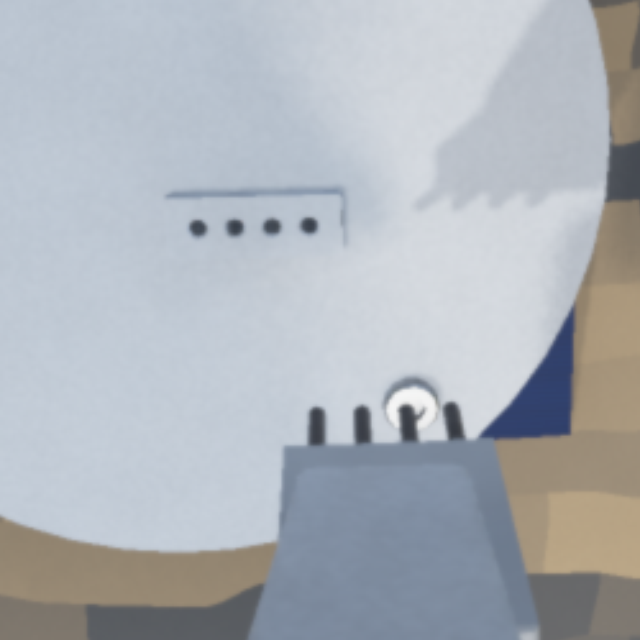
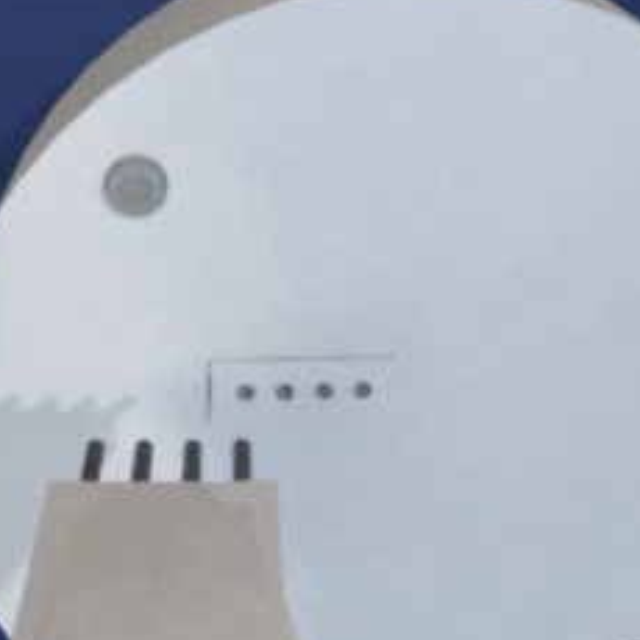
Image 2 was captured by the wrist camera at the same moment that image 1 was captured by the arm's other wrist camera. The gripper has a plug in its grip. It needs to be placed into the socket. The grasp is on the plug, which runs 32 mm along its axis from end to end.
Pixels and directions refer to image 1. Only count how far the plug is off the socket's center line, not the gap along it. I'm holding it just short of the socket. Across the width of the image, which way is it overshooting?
To the right.
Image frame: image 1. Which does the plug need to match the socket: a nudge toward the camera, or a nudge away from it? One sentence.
It needs a nudge toward the camera.
